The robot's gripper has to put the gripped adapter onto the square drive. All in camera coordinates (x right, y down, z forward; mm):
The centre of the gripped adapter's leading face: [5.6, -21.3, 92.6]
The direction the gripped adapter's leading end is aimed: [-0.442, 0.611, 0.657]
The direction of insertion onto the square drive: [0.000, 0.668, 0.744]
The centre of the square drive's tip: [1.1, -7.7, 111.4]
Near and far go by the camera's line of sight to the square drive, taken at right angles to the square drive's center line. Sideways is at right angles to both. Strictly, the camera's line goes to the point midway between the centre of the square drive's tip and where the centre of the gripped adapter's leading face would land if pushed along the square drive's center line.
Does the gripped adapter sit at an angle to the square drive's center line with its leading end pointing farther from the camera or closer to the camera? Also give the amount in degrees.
closer, 2°
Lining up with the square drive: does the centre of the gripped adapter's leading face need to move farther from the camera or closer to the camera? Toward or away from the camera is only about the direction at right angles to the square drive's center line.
farther
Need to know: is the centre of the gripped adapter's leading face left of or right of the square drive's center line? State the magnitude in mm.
right, 4.6 mm
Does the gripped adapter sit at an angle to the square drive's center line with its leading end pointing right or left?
left
